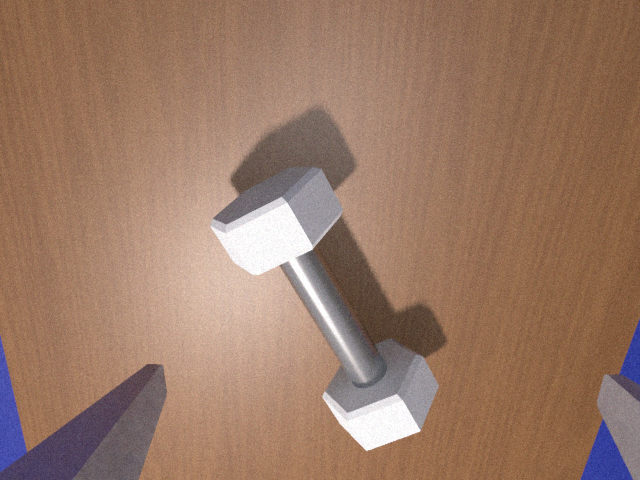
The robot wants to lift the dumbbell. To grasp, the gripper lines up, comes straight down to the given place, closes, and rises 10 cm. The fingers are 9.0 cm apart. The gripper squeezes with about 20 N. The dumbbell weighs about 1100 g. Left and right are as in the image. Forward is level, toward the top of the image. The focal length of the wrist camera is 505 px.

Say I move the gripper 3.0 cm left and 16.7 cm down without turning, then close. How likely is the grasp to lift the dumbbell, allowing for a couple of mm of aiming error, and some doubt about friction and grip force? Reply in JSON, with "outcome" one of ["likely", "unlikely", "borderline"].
{"outcome": "unlikely"}

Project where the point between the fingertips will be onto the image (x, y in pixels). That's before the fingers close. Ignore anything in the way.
(295, 166)

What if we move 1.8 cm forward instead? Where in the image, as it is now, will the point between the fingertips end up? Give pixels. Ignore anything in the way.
(384, 307)

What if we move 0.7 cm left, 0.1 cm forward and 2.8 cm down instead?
(345, 307)

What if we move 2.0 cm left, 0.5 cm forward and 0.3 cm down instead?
(282, 354)

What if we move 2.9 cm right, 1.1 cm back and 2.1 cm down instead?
(485, 366)

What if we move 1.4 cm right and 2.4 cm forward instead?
(459, 282)
